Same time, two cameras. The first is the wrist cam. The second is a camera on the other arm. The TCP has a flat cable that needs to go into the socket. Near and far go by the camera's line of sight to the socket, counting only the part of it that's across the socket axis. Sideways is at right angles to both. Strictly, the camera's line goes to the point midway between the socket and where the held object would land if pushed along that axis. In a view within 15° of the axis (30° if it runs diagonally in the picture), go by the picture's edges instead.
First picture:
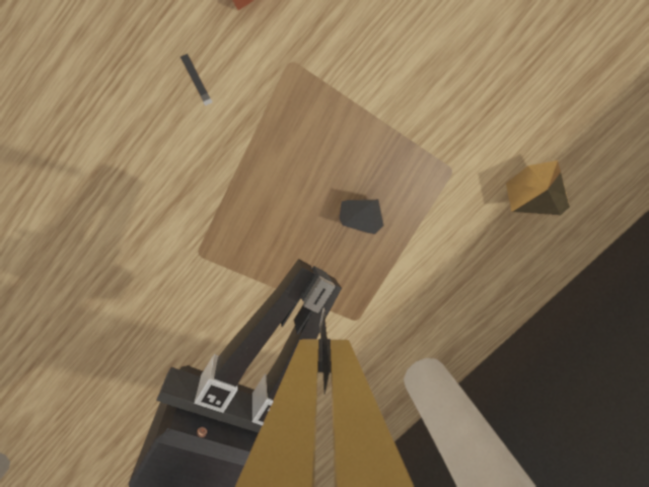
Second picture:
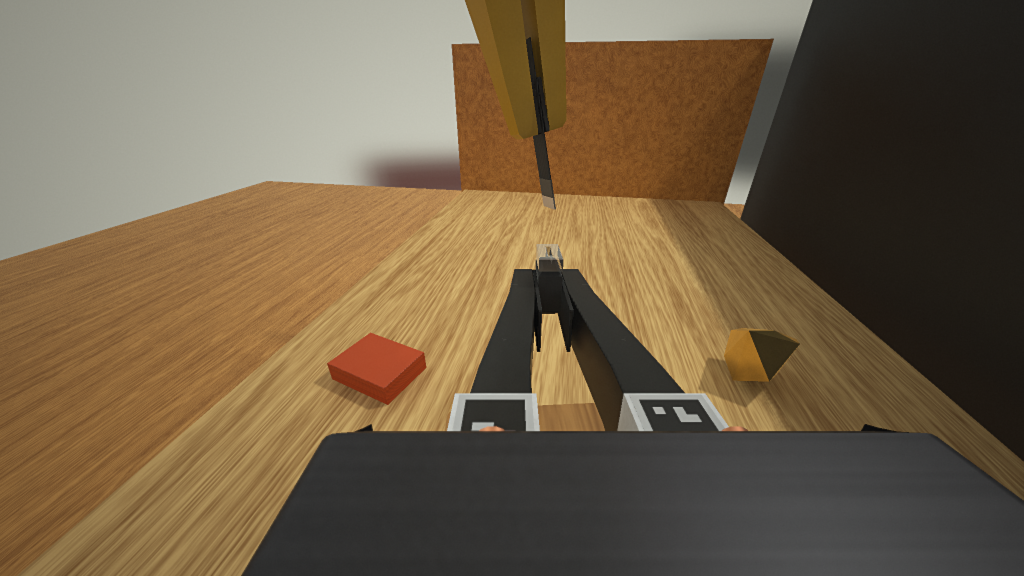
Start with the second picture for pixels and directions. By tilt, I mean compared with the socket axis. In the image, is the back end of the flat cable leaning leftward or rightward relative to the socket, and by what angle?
Leftward, 11°
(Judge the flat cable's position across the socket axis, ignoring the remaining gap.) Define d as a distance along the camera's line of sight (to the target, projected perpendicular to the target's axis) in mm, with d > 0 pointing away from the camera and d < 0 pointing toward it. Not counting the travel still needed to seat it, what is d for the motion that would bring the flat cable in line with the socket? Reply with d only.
2.9
